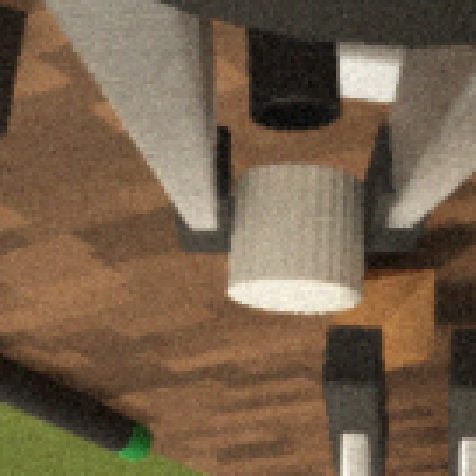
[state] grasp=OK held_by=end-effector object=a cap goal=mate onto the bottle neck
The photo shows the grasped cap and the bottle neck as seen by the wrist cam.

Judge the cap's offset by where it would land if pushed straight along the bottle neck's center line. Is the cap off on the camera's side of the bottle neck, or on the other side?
the other side
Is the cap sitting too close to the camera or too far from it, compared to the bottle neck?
Too far
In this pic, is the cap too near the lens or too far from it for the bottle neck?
Too far
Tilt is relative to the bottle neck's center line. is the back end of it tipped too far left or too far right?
left
